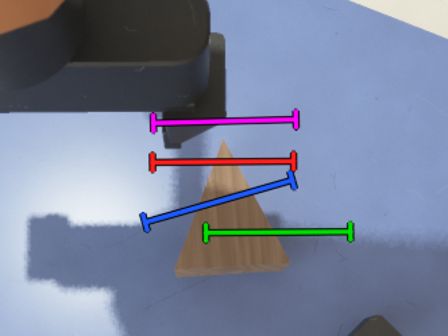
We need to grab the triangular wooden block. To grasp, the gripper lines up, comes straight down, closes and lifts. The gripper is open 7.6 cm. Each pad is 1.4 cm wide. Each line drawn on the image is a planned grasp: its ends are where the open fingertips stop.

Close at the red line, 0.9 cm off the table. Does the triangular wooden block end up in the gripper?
Yes.
